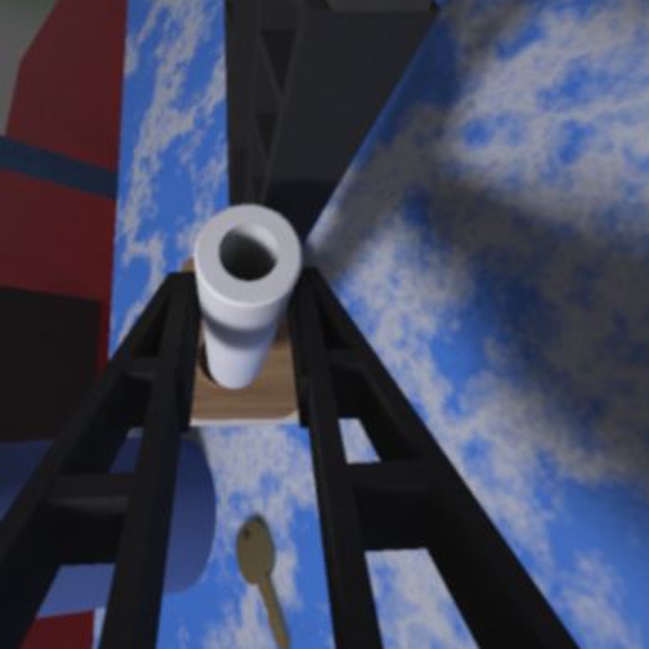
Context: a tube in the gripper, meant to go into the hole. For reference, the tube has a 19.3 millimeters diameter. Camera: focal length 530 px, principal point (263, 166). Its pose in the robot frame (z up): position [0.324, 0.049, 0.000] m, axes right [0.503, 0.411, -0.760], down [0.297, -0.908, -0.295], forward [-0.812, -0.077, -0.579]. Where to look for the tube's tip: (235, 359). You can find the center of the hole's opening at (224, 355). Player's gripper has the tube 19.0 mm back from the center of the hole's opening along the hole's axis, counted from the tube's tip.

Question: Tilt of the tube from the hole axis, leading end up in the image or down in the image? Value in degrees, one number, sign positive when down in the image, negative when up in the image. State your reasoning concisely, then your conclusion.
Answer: Leading end at (235, 359)
50 mm back along its center line: (238, 330)
If it were straight, that would be at (231, 333)
The difference has a component of 3.2 px up in the image
At about 3.66 px/mm, that's 3.2 / 3.66 = 0.9 mm
Its rear end leans asin(0.9 / 50) = 1° that way, so its leading end points down in the image
=> +1
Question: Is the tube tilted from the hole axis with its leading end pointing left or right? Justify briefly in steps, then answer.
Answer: Leading end at (235, 359)
50 mm back along its center line: (238, 330)
If it were straight, that would be at (231, 333)
The difference has a component of 7.5 px right
At about 3.55 px/mm, that's 7.5 / 3.55 = 2.1 mm
Its rear end leans asin(2.1 / 50) = 2° that way, so its leading end points left
=> Left
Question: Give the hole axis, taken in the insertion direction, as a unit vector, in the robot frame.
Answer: [-0.59, -0.51, -0.63]
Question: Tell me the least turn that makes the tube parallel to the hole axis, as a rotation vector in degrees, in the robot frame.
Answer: [2, -1, -1]
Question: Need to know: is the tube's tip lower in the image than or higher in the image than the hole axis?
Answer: Lower
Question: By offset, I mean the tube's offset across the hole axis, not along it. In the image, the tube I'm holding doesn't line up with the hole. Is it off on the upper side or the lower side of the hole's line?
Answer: lower
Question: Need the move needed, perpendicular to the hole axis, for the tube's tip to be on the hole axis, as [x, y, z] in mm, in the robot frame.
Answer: [-5.2, 1.4, 3.7]
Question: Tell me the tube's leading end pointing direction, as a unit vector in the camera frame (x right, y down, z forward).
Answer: [-0.07, 0.49, 0.87]
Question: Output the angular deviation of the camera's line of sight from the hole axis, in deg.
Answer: 9°
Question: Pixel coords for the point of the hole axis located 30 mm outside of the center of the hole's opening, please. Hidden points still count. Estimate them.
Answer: (220, 341)
